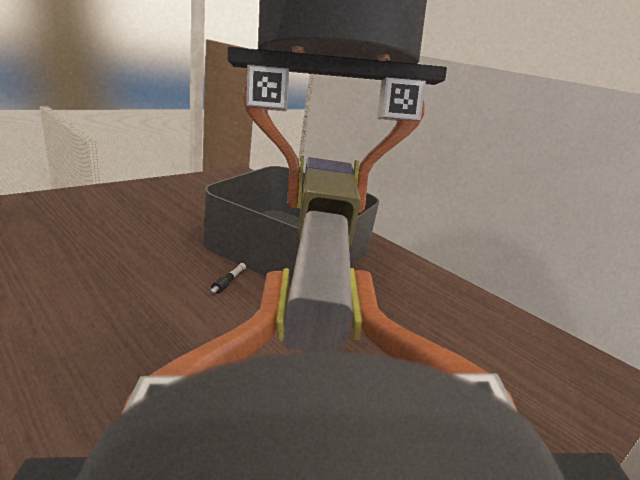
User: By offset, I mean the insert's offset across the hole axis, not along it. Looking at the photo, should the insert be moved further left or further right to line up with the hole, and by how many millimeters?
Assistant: Further right, 1.9 mm
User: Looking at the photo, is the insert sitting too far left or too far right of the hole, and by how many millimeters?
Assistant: Too far left, 1.9 mm
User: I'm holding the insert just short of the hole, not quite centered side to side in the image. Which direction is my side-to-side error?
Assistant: Leftward.
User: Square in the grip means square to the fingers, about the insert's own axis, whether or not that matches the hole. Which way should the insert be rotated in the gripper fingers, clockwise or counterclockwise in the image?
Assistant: Counterclockwise
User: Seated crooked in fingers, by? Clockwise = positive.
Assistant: +9°
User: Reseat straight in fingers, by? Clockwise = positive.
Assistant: -9°
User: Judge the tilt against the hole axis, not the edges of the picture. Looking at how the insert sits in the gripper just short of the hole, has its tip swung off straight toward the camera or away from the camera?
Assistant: Its tip has swung 4° away from the camera.
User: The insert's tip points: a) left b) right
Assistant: b
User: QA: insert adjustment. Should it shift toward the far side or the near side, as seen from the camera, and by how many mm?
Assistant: Far side, 0.7 mm
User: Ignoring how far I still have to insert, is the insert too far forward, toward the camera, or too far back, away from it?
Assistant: It's too far forward.
